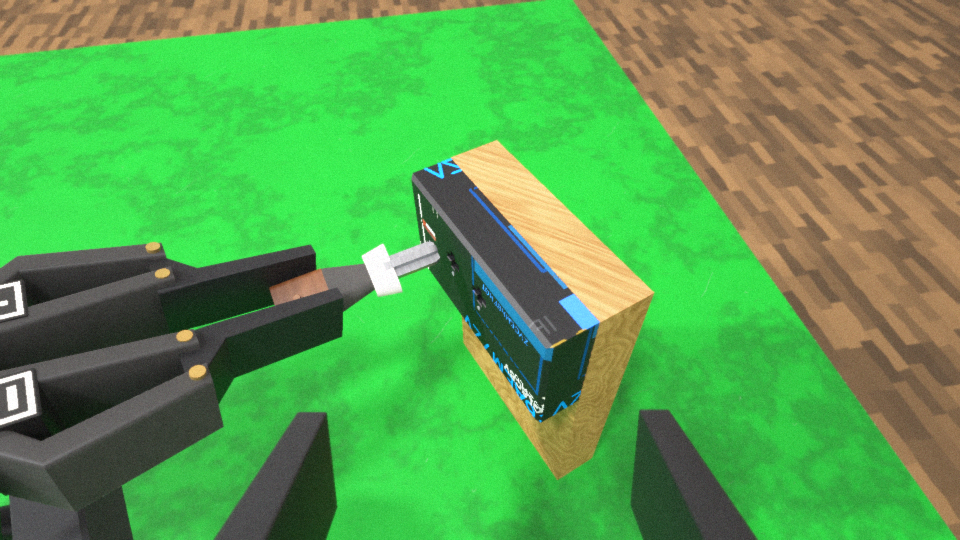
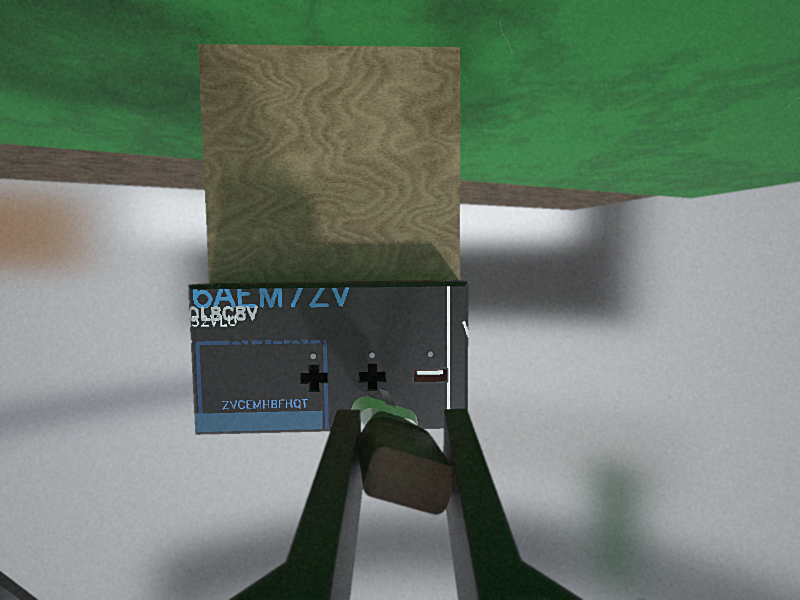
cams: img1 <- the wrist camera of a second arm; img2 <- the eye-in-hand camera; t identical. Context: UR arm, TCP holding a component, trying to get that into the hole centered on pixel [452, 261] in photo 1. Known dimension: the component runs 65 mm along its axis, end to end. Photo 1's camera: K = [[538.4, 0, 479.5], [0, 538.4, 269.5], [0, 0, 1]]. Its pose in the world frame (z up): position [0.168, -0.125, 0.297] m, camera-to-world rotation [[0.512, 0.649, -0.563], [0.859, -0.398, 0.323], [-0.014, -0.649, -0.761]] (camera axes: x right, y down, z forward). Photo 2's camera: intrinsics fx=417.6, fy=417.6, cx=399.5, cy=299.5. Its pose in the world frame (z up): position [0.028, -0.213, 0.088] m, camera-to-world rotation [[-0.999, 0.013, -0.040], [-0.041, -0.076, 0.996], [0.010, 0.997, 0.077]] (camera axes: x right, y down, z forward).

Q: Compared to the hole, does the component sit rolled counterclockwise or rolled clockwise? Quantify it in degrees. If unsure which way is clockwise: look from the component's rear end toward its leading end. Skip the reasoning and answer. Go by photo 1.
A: Clockwise, 20 degrees
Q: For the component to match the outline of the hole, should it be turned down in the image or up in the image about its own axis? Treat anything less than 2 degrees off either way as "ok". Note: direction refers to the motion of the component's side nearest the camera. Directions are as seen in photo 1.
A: Up
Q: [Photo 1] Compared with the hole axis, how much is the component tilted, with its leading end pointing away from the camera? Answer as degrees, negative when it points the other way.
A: -7
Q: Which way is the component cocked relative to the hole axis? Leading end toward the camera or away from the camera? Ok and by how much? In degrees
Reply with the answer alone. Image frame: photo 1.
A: Toward, 7 degrees
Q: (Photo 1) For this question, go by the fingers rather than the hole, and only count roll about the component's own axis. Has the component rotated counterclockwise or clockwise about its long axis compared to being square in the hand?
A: Clockwise
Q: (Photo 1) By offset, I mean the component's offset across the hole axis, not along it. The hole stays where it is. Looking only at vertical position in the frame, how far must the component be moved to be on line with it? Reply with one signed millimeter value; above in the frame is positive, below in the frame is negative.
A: -6.4 mm
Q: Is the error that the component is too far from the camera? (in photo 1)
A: No
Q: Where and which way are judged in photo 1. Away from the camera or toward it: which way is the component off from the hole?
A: toward
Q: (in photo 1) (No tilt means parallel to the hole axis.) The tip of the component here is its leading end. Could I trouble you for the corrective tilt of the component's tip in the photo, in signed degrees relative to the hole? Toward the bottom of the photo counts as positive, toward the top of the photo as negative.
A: -3°
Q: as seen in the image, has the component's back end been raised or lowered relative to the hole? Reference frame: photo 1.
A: it's been raised.
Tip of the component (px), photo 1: (436, 251)
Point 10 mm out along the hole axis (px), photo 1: (431, 270)
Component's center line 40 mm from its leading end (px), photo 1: (342, 287)
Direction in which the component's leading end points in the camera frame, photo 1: [0.91, -0.36, 0.21]
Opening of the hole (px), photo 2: (372, 376)
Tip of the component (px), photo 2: (378, 401)
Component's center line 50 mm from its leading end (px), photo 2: (399, 453)
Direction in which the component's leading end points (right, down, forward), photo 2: [-0.15, -0.01, 0.99]
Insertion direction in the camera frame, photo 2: [-0.04, -0.08, 1.00]
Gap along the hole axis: 5.8 mm
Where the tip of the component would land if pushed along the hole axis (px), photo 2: (378, 396)
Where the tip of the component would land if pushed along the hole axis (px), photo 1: (449, 245)
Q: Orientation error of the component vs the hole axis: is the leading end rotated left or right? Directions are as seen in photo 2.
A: Left
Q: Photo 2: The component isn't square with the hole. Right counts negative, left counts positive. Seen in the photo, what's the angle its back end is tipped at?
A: -6°
